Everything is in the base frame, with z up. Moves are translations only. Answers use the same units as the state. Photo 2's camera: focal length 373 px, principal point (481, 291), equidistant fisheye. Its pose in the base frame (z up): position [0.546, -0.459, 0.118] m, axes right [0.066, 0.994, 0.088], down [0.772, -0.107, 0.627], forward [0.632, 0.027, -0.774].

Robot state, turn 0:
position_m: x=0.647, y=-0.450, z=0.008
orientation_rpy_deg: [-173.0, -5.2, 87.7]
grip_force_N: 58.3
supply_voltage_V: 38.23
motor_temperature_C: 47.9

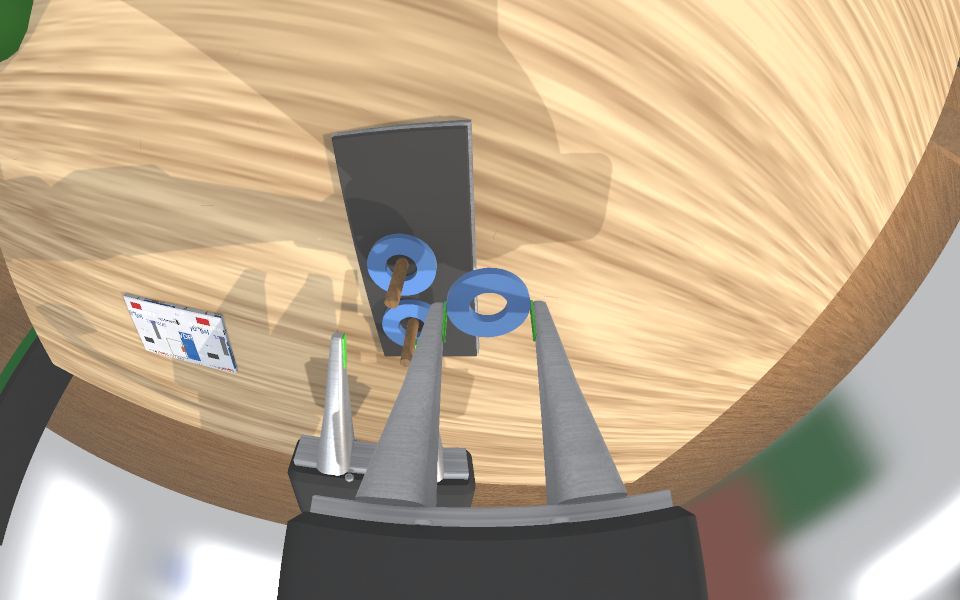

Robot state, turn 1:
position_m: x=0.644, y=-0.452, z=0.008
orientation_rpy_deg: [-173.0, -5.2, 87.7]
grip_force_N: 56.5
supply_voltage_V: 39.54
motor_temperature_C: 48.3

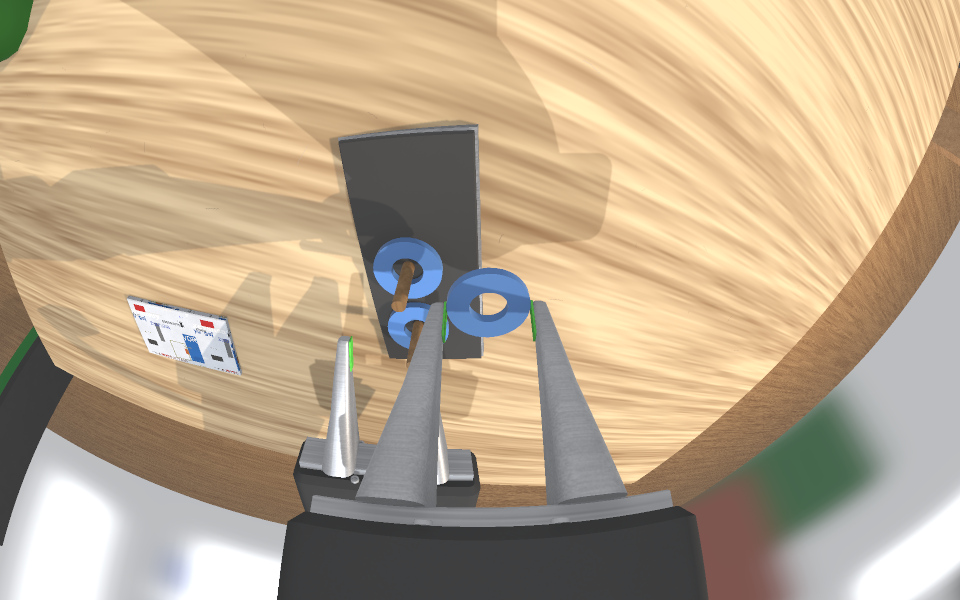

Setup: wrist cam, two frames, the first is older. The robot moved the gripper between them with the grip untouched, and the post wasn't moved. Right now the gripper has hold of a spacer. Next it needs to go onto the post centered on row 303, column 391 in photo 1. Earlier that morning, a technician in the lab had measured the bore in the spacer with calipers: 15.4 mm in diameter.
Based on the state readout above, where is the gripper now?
x=0.644, y=-0.452, z=0.008
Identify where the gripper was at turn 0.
x=0.647, y=-0.450, z=0.008
